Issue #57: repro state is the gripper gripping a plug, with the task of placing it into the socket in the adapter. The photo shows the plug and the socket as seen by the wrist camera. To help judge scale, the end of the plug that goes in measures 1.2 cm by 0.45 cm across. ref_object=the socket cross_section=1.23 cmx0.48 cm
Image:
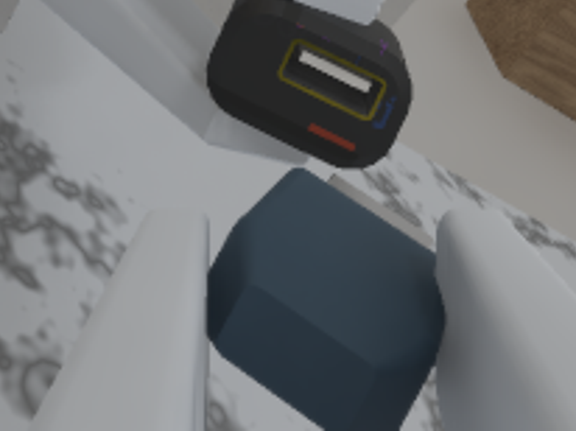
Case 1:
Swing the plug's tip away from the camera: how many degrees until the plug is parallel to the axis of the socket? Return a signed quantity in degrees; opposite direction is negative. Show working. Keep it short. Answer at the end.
Tip at (373, 223)
30 mm back along its center line: (312, 327)
If it were straight, that would be at (389, 371)
The difference has a component of 43.2 px towards the camera
At about 13.15 px/mm, that's 43.2 / 13.15 = 3.3 mm
Its rear end leans asin(3.3 / 30) = 6° that way, so its tip points away from the camera
Final answer: -6
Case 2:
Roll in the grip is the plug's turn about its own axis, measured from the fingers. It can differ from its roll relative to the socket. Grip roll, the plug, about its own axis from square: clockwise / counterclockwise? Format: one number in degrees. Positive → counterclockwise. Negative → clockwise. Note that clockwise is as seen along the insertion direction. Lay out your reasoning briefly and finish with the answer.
Across its tip, its midline runs from (323, 191) to (424, 257)
Square in the fingers, that would run from (316, 219) to (431, 227)
So it's rolled about 29° clockwise
Final answer: -29
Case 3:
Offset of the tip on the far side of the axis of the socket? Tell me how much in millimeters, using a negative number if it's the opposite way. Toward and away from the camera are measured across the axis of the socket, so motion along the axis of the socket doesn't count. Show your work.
Tip at (373, 223), socket at (332, 79)
Gap along the axis ≈ 27.6 mm
Pushed straight in, it lands at (364, 141)
Its miss has a component of 64.1 px away from the camera
Scale that way ≈ 7.89 px/mm
Offset = 64.1 / 7.89 = 8.1 mm
Final answer: 8.1
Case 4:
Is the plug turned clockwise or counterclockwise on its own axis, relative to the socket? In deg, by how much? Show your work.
Across its tip, its midline runs from (323, 191) to (424, 257)
Matched to the socket, that would run from (322, 193) to (425, 254)
So it's rolled about 3° clockwise
Final answer: Clockwise, 3 degrees
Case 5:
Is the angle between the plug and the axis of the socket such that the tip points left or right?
Right
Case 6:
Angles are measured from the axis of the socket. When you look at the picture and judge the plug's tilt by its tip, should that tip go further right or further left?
The tip should go further left.
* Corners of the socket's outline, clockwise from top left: (296, 41), (383, 83), (367, 117), (280, 75)
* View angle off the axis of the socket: 14 degrees
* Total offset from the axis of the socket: 8.8 mm
